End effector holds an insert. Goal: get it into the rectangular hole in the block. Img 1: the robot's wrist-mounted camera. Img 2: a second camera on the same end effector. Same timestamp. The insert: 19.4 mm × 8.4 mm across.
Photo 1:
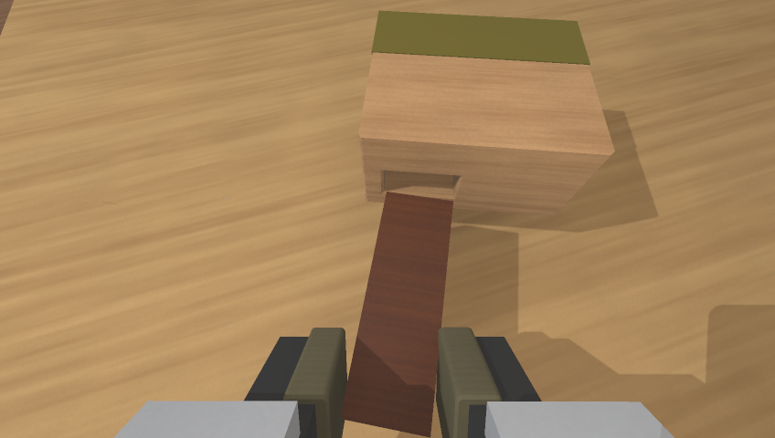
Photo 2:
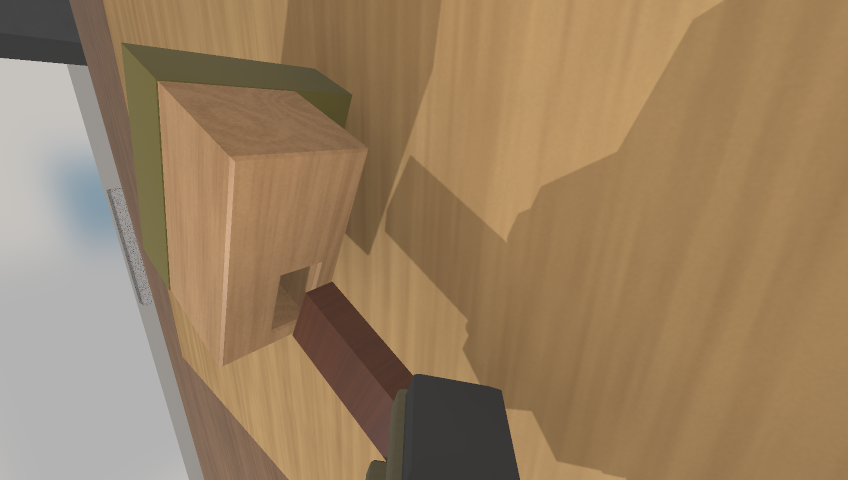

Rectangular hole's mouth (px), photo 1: [419, 185]
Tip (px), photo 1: [418, 203]
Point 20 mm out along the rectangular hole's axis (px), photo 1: [416, 245]
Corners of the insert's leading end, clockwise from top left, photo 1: [386, 191], [453, 201], [448, 214], [386, 205]
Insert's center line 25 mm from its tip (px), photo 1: [406, 284]
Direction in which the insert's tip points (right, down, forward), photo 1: [0.17, -0.88, 0.44]
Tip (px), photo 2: [311, 309]
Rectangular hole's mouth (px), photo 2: [295, 298]
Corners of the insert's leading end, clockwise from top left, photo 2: [305, 292], [332, 281], [316, 322], [292, 335]
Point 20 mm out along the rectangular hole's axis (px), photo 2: [337, 349]
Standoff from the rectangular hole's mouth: 5.3 mm
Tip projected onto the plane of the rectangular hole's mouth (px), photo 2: [301, 296]
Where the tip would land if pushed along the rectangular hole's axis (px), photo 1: [419, 188]
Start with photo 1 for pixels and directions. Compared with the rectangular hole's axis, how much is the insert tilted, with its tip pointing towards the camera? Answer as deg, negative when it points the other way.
1
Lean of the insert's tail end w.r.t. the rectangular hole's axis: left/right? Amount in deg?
5° left
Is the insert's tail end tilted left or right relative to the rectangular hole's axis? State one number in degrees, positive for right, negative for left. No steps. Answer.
-5
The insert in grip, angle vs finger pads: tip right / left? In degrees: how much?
10° right
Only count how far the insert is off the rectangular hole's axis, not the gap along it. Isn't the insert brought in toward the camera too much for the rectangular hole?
No
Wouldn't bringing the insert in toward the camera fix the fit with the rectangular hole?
Yes
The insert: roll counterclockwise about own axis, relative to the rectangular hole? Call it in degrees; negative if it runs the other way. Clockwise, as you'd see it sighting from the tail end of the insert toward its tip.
1
